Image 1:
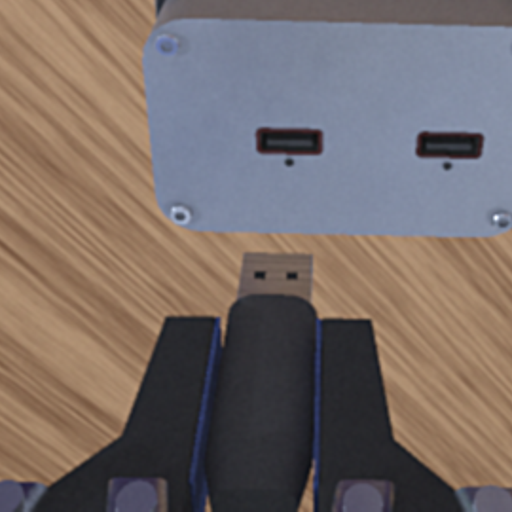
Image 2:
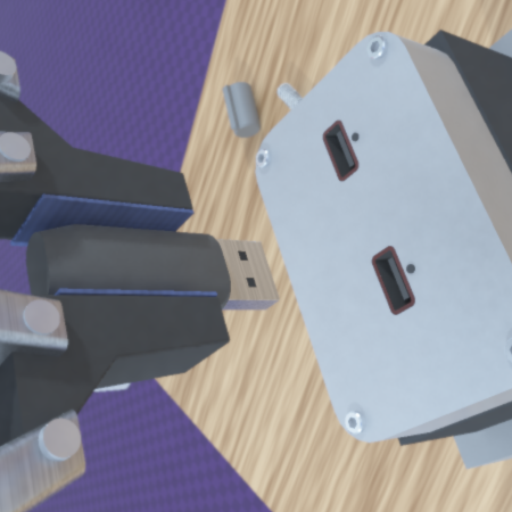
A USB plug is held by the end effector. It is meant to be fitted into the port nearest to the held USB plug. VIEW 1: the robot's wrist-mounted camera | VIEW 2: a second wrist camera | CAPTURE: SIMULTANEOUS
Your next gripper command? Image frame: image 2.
It's lined up and straight, so slide it straight in.

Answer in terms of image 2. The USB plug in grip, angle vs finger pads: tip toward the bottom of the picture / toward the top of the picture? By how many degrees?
up, 0.6°

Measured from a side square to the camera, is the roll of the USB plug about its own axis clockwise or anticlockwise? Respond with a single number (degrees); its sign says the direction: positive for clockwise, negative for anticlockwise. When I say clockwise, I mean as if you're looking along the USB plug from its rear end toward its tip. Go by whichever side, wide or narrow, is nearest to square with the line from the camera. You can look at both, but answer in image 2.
-28.3

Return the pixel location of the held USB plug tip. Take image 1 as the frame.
(278, 261)

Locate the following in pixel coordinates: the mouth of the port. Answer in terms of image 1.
(289, 141)

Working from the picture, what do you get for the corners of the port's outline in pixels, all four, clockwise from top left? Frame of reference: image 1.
(260, 131), (319, 132), (318, 151), (260, 150)

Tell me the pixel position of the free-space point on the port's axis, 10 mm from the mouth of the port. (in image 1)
(287, 169)

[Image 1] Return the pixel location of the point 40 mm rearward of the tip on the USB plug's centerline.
(256, 478)

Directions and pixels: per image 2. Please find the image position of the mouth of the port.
(392, 280)

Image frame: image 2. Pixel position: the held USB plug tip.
(263, 275)

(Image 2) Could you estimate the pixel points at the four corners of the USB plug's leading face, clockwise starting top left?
(247, 252), (261, 241), (281, 299), (266, 310)

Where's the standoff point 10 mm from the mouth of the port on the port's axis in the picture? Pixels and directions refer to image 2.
(361, 279)

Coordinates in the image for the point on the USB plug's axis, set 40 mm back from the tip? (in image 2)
(61, 269)

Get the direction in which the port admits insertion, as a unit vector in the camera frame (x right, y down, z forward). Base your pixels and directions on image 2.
[0.81, 0.04, 0.58]

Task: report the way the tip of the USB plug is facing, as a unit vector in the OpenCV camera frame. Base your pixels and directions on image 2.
[0.81, 0.03, 0.58]

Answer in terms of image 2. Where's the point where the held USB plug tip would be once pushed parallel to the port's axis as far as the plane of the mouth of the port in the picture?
(392, 280)

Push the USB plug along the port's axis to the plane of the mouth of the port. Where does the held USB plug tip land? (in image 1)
(289, 141)
